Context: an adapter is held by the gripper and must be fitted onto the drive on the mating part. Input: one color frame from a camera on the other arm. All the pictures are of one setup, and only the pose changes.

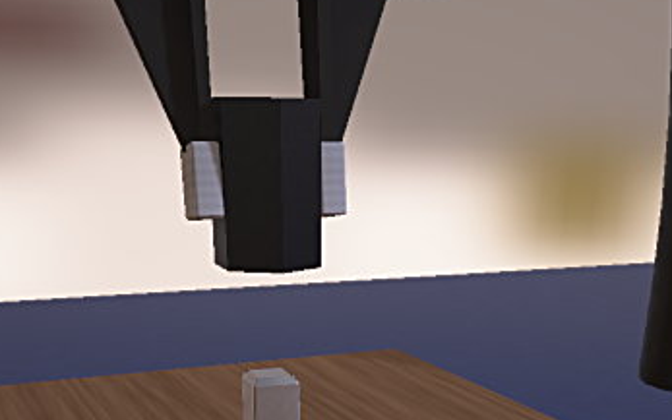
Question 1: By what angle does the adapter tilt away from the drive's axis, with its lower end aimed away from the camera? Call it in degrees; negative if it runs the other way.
0

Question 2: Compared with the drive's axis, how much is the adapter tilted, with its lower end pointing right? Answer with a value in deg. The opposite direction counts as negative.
0

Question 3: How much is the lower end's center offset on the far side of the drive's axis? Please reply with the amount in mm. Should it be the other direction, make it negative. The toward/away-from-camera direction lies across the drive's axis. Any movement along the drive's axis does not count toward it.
0.0
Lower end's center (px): [267, 266]
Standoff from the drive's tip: 27.5 mm

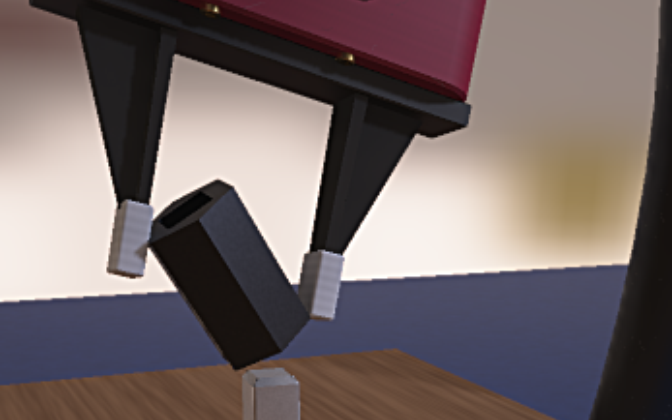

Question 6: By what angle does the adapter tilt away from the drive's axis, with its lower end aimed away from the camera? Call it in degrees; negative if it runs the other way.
14

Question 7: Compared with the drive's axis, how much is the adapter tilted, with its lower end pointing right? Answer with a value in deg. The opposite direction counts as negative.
29

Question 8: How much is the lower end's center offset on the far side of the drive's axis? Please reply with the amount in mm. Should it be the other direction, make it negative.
4.9
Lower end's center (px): [265, 338]
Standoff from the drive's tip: 8.2 mm

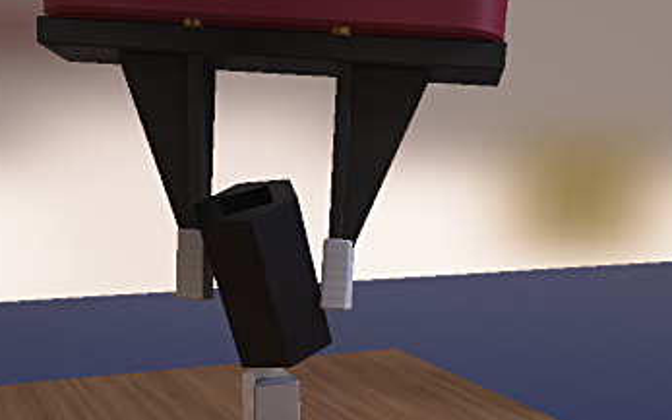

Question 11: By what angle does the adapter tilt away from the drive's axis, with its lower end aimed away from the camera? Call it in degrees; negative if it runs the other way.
15

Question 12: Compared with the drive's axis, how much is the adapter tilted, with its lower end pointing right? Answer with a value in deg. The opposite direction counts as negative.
13

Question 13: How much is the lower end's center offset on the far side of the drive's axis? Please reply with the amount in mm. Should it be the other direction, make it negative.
1.0
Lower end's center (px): [283, 344]
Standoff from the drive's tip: 7.3 mm

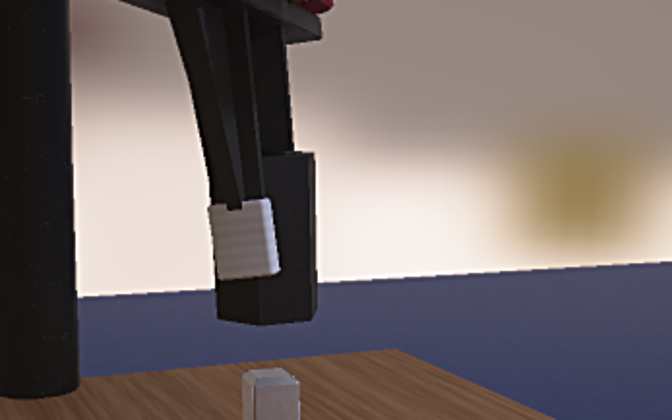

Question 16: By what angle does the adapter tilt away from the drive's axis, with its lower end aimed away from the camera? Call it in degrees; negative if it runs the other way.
1

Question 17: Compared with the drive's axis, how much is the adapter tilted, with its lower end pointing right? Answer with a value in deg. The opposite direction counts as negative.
1

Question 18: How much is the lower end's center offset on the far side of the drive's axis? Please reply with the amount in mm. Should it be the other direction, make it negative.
0.0
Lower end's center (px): [268, 314]
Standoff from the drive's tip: 15.3 mm

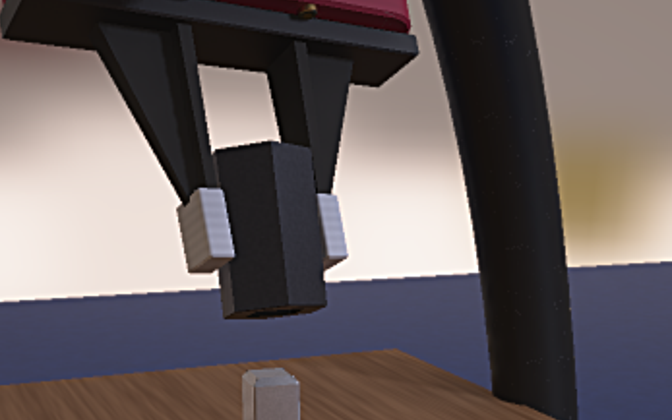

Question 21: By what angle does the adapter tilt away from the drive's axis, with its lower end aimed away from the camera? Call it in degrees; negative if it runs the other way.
-16

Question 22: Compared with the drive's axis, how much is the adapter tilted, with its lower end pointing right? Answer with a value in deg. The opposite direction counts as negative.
5

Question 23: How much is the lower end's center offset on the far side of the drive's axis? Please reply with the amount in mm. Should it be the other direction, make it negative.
-1.5
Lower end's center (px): [274, 313]
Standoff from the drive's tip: 15.9 mm

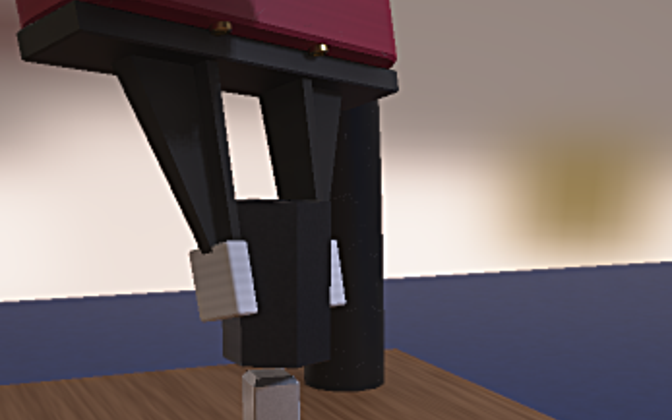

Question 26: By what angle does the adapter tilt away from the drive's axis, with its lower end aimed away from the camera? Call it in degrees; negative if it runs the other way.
-3

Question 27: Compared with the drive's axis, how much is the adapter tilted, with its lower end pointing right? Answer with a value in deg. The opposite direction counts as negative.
-1

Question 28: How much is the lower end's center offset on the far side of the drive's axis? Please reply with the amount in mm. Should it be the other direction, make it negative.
-4.9
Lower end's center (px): [276, 359]
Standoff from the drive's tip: 4.8 mm

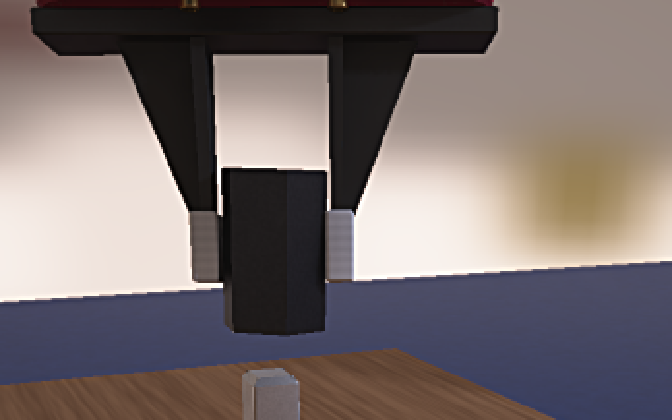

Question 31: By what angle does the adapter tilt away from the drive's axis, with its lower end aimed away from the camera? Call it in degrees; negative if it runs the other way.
-3

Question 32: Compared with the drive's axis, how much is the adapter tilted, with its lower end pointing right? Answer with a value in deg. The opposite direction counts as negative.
-1

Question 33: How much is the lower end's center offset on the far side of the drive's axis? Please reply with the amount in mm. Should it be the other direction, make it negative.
1.3
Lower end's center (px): [274, 328]
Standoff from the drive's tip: 11.6 mm

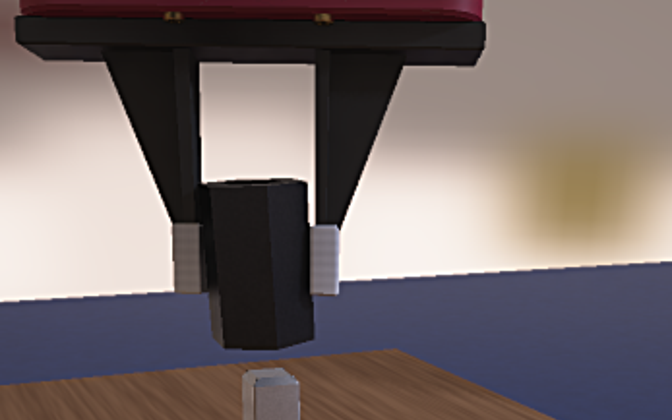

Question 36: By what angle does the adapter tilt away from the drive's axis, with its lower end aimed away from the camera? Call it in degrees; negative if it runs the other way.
0

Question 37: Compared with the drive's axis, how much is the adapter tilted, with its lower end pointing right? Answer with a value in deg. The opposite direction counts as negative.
2

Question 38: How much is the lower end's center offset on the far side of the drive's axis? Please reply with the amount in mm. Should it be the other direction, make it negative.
1.2
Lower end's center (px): [263, 339]
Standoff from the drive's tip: 8.6 mm
